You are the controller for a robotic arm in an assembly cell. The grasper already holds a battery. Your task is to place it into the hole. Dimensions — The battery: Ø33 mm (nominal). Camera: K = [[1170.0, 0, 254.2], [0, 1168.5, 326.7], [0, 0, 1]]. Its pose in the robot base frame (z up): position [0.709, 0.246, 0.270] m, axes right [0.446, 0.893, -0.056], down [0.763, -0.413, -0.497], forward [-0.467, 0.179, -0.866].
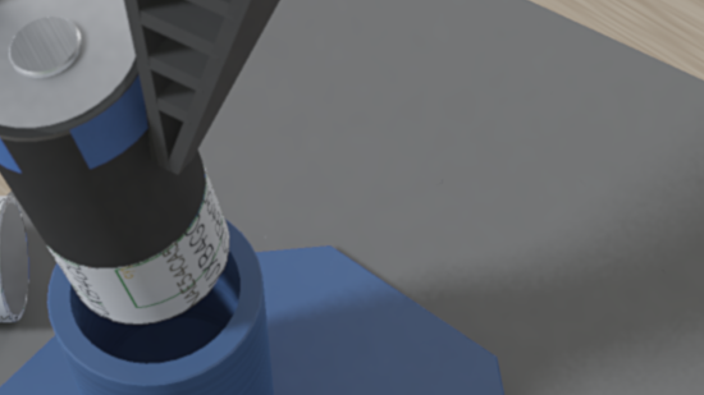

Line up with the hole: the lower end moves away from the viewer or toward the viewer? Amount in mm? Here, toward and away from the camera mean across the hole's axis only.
toward, 2.6 mm

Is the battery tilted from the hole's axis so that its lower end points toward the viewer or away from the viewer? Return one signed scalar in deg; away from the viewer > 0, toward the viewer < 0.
0

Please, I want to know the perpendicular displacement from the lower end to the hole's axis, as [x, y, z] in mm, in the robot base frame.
[2.4, -1.1, 0.0]

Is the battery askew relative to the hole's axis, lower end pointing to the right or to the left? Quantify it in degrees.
right, 8°

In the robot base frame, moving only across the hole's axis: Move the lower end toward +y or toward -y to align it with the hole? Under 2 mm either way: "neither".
neither

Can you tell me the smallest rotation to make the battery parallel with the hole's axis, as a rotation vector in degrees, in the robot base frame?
[-7, 1, 0]

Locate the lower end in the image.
(148, 251)

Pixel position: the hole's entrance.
(155, 288)

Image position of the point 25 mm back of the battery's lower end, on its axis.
(113, 180)

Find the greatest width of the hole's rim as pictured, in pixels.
172 px

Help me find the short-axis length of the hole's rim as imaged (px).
143 px

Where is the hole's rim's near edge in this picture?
(172, 360)

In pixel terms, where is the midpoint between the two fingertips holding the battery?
(76, 112)

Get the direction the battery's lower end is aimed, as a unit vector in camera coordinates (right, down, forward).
[0.18, 0.46, 0.87]

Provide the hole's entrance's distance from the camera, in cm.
24.3 cm

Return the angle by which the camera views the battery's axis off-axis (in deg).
35°

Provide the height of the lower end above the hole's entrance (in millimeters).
9.8 mm

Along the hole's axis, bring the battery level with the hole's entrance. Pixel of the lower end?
(155, 277)
